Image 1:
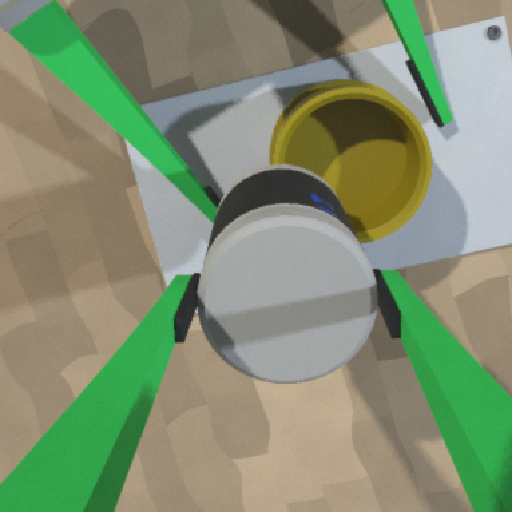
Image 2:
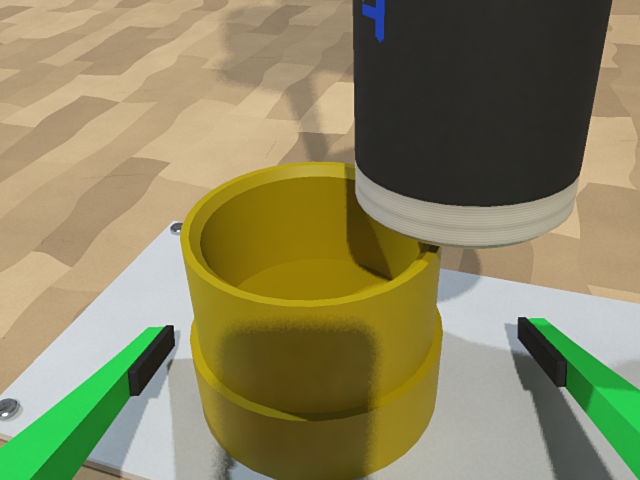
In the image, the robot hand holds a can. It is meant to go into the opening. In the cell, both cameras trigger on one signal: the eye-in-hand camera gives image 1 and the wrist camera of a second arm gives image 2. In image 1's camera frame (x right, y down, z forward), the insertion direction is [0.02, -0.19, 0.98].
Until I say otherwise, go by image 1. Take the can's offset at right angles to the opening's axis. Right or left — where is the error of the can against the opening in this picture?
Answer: Left

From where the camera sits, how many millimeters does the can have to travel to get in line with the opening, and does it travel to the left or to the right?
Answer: 24.5 mm, to the right

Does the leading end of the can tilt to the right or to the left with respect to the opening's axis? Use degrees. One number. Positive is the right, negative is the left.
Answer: -2

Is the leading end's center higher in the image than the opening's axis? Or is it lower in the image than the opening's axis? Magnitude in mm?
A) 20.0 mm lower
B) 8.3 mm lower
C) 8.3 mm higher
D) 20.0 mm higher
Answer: A

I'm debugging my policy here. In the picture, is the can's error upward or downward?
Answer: Downward

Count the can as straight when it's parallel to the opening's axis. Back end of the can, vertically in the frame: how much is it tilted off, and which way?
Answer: 3°, down

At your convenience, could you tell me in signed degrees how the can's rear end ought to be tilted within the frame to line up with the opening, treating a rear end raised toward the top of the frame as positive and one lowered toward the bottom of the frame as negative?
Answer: +3°

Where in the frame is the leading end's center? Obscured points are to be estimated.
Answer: [279, 226]

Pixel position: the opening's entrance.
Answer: [352, 167]

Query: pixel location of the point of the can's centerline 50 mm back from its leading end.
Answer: [285, 281]

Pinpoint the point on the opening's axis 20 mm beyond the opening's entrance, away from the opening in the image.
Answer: [358, 178]

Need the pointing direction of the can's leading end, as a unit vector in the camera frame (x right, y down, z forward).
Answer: [-0.02, -0.24, 0.97]

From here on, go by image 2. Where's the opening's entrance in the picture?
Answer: [311, 222]

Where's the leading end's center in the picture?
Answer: [461, 198]

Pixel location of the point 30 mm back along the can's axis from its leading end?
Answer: [473, 54]

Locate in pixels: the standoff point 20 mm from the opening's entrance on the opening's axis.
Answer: [307, 133]

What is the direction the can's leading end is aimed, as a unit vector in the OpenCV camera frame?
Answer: [0.03, 0.86, 0.52]

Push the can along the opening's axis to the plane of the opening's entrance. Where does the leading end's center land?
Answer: [460, 209]

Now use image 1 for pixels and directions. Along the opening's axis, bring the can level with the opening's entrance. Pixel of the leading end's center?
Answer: [280, 224]
